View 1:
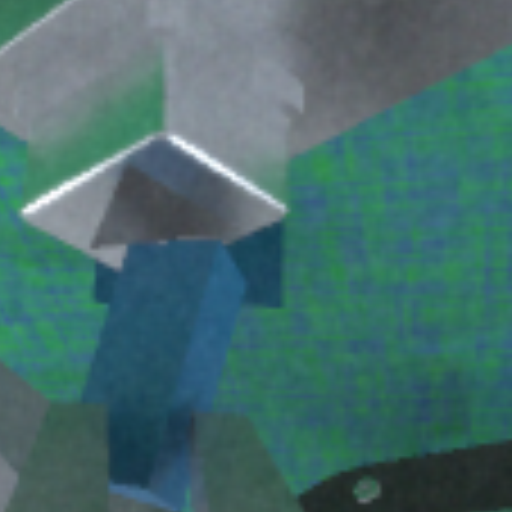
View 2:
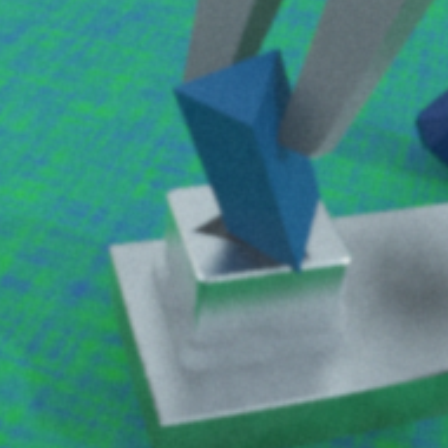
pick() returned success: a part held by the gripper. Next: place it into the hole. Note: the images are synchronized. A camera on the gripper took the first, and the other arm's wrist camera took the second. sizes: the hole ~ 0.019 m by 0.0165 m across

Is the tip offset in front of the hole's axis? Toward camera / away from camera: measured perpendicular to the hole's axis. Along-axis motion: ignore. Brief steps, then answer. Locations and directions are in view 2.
View 2: tip at [282, 232], hole at [257, 223]
View 1: tip at [198, 255], hole at [152, 215]
Let g be the gap along the axis, d the offset away from view 2's camera, and s the offset to the right in view 2
s ≈ 3.9 mm
In view 2 it looks -0.9 mm out along the axis: 0.76 g + 0.65 d - 0.01 s = -0.9
In view 1 it looks 4.5 mm out along the axis: 0.83 g - 0.51 d - 0.21 s = 4.5
Solving: g = 3.3 mm, d = -5.1 mm
So: yes

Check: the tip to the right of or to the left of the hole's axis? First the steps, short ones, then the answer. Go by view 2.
Tip at [282, 232], hole at [257, 223]
Gap along the axis ≈ 3.2 mm
Pushed straight in, it lands at [279, 248]
Its miss has a component of 25.4 px to the right
Scale that way ≈ 6.46 px/mm
Offset = 25.4 / 6.46 = 3.9 mm
So: right

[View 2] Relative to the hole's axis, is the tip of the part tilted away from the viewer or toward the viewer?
away

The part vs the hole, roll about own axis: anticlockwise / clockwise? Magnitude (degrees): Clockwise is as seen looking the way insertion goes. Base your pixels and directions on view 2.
32° clockwise

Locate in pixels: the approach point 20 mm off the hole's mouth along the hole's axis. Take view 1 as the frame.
[145, 367]

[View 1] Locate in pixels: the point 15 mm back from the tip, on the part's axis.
[163, 375]

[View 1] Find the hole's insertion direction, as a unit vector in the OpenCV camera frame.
[0.07, -0.87, 0.48]

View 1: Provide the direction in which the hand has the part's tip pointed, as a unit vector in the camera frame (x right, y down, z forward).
[0.29, -0.93, 0.21]

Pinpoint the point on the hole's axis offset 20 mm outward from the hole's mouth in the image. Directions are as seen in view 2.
[273, 118]

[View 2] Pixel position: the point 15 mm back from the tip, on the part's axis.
[259, 162]

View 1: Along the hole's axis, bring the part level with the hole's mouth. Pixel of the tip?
[198, 232]

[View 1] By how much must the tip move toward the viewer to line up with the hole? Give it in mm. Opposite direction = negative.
3.4

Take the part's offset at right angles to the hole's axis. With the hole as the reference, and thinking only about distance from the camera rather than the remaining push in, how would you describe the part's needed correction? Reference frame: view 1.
Closer to the camera
